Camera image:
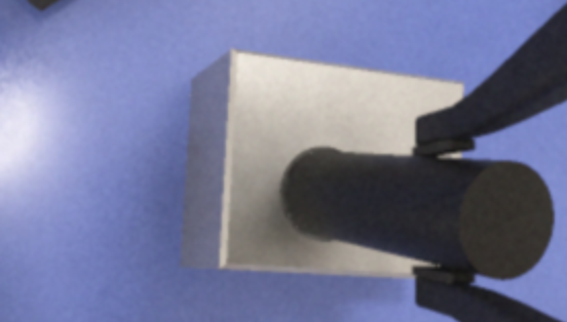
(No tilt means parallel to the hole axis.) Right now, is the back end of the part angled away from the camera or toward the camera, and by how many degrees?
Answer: Away from the camera, 3 degrees
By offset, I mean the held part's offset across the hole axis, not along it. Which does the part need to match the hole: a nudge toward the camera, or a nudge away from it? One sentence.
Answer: It needs a nudge away from the camera.
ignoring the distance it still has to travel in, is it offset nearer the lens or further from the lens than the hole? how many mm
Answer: nearer the lens, 1 mm
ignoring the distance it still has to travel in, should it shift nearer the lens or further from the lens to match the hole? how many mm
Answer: further from the lens, 1 mm
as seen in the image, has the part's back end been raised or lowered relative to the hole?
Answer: it's been lowered.
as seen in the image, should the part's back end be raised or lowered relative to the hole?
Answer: it should be raised.
